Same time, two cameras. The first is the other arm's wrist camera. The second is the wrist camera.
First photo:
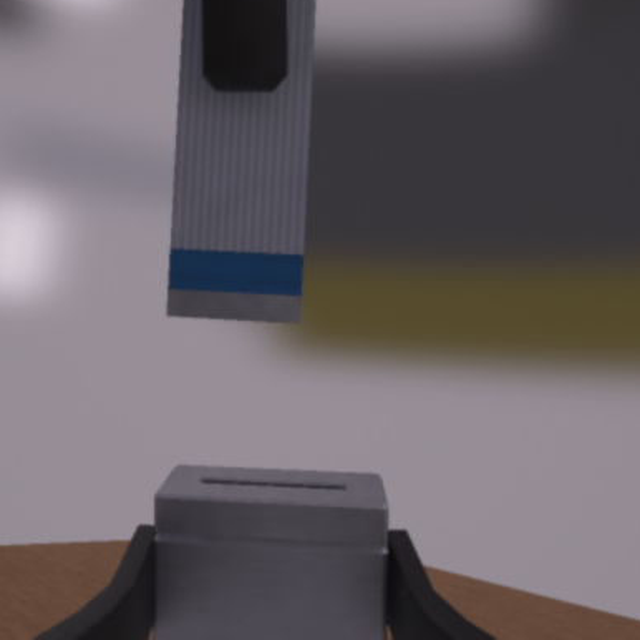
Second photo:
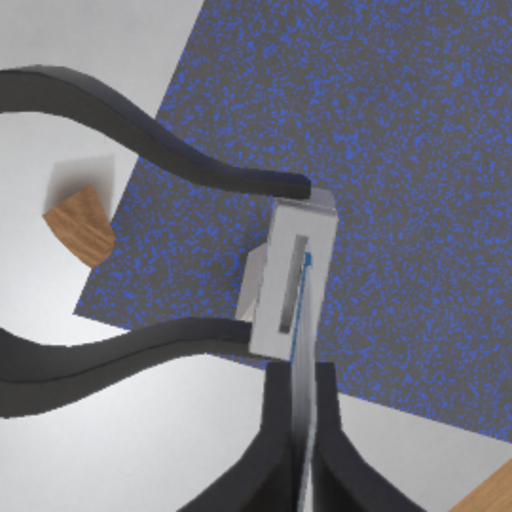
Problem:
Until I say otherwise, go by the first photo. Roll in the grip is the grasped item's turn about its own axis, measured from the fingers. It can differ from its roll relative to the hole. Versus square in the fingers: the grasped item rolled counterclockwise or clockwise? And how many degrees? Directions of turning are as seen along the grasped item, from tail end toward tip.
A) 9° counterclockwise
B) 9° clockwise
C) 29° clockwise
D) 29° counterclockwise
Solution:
B
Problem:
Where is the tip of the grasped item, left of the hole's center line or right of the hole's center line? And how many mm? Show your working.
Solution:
Tip at [233, 319], hole at [273, 483]
Gap along the axis ≈ 23.4 mm
Pushed straight in, it lands at [231, 480]
Its miss has a component of 41.9 px left
Scale that way ≈ 6.88 px/mm
Offset = 41.9 / 6.88 = 6.1 mm
Answer: Left, 6.1 mm
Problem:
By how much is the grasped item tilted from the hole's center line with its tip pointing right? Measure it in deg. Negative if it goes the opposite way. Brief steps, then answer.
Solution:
Tip at [233, 319]
30 mm back along its center line: [243, 115]
If it were straight, that would be at [235, 115]
The difference has a component of 7.7 px right
At about 6.78 px/mm, that's 7.7 / 6.78 = 1.1 mm
Its tail end leans asin(1.1 / 30) = 2° that way, so its tip points left
Answer: -2
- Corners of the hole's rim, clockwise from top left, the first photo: [203, 477], [345, 484], [345, 489], [200, 482]
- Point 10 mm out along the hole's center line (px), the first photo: [273, 413]
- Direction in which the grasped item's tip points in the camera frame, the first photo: [-0.05, 1.00, -0.02]
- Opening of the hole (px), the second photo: [293, 285]
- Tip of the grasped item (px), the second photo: [300, 298]
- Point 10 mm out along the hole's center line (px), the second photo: [293, 303]
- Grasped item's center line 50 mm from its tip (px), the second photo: [300, 487]
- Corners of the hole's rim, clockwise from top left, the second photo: [297, 235], [307, 237], [289, 334], [279, 332]
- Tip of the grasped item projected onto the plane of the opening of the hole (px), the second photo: [299, 256]
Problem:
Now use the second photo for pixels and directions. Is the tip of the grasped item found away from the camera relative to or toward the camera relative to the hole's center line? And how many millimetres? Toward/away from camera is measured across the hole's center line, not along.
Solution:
Toward, 6.0 mm
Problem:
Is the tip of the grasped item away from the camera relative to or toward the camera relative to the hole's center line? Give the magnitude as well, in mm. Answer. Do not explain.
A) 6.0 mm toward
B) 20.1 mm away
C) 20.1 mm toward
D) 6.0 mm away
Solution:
A
